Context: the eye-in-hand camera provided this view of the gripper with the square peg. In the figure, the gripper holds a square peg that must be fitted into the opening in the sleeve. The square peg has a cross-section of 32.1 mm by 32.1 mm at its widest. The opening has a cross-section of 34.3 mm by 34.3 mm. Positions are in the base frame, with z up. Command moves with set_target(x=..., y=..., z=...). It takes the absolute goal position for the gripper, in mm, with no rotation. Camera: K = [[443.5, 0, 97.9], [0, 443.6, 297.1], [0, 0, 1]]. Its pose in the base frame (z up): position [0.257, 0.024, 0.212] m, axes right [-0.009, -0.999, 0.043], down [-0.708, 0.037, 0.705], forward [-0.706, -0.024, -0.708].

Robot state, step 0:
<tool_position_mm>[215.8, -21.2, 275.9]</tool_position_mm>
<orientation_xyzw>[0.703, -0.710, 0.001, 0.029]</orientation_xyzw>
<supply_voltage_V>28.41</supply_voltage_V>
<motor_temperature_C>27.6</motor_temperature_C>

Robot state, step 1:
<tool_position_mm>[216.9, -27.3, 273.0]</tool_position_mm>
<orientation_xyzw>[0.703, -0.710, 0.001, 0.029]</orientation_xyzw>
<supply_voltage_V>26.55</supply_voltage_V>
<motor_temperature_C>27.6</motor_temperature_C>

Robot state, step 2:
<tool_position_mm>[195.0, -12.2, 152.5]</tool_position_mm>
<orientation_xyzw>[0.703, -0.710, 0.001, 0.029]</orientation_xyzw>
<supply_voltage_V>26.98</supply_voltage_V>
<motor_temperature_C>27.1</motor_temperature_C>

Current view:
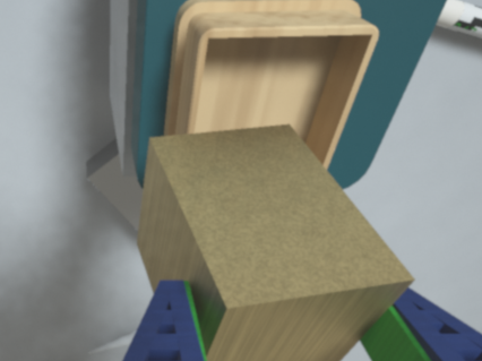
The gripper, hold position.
set_target(x=195.0, y=-12.2, z=152.5)
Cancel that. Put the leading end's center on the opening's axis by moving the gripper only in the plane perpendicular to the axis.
set_target(x=209.4, y=-26.2, z=152.5)
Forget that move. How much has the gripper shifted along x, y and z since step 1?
[-21.9, 15.1, -120.5]
